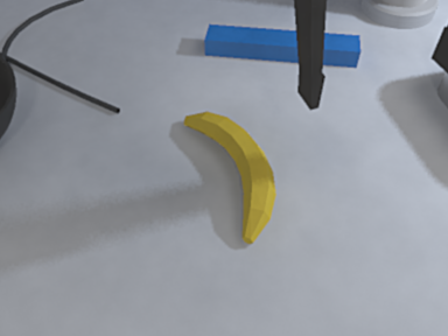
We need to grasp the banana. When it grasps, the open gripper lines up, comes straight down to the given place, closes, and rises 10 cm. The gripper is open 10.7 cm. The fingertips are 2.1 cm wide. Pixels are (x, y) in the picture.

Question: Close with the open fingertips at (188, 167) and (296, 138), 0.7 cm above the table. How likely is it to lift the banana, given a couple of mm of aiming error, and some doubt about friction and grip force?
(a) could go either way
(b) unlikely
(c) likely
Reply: c
